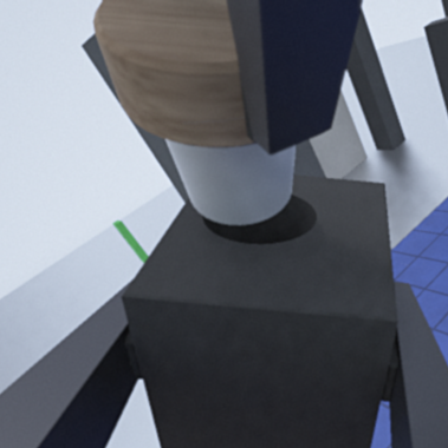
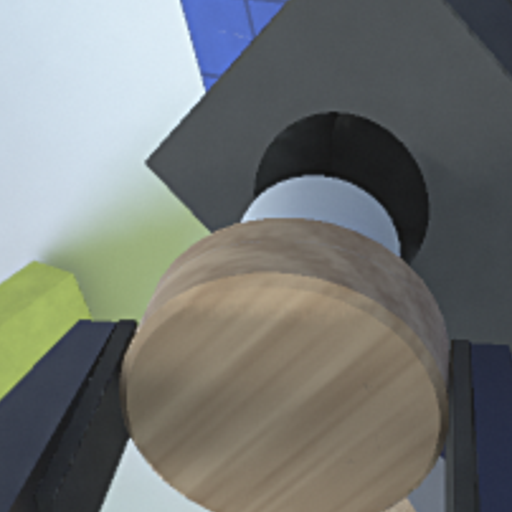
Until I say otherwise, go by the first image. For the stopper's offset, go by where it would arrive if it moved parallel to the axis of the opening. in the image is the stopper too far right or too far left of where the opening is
too far left
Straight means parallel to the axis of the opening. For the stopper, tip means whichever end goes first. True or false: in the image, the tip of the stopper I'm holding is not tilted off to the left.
True
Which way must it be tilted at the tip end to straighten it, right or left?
left
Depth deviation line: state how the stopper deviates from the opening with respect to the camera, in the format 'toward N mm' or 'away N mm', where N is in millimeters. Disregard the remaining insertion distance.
toward 1.8 mm
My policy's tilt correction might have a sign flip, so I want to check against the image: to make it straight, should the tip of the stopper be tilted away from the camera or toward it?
The tip should be tilted toward the camera.
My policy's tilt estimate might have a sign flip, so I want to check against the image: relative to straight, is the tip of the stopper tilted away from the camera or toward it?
The tip is tilted away from the camera.
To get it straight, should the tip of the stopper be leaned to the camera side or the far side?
Lean it 17° to the camera side.
